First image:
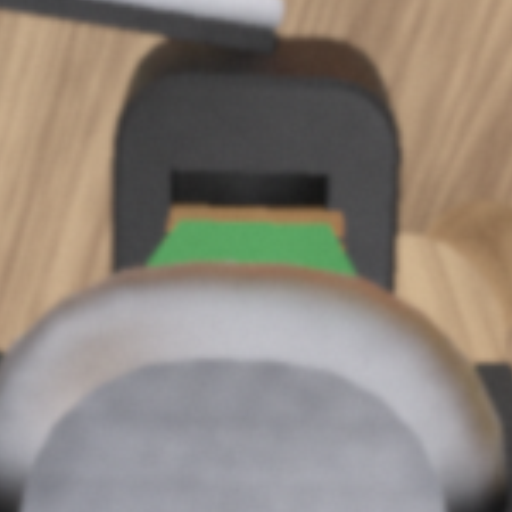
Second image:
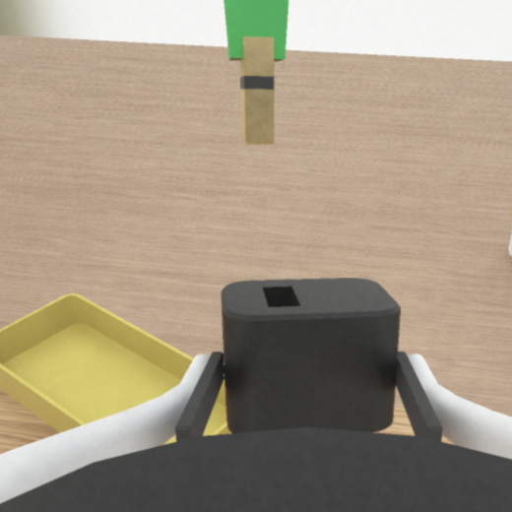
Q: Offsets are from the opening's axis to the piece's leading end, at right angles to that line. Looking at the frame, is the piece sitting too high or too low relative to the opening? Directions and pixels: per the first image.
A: Too high

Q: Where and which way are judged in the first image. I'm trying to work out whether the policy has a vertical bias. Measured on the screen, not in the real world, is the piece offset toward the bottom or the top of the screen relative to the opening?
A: Top

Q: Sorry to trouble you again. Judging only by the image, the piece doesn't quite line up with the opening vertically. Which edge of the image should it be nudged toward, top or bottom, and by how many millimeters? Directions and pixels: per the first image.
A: Bottom, 3.9 mm
